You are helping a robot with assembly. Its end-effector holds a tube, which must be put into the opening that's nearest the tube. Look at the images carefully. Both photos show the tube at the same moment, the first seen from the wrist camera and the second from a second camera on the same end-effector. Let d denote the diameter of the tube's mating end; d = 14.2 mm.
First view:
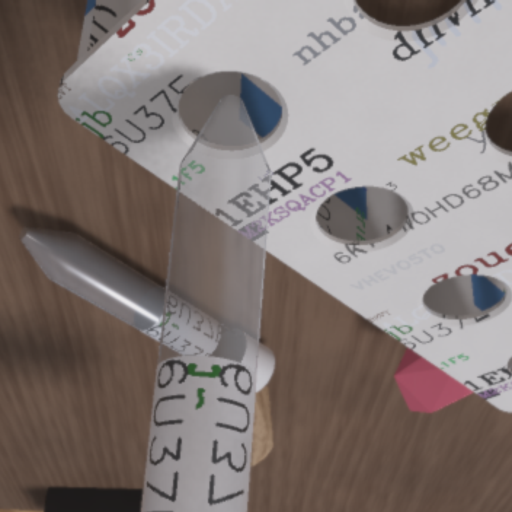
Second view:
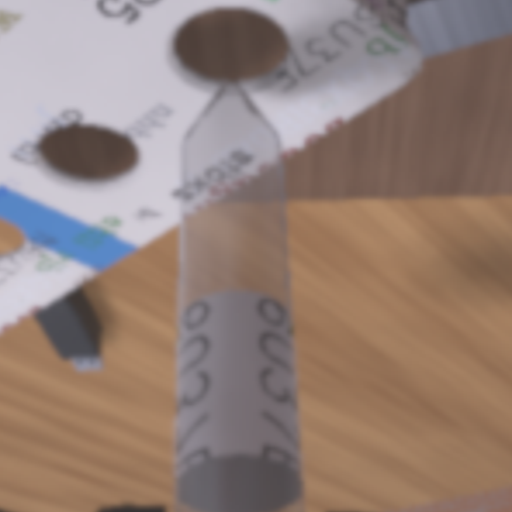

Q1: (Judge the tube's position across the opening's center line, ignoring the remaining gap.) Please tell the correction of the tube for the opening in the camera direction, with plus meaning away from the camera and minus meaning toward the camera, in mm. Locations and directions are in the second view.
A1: -5.6 mm
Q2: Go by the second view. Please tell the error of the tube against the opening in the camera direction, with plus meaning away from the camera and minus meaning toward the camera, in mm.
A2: +5.6 mm
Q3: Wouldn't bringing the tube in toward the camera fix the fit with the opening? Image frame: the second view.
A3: Yes
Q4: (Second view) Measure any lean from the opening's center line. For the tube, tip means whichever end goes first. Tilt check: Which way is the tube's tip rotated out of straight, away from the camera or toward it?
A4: The tip is rotated 11° away from the camera.
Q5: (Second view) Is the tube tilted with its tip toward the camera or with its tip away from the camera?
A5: It's tilted 11° with its tip away from the camera.
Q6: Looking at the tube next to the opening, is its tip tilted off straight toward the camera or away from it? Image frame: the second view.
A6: Its tip is tilted off away from the camera.
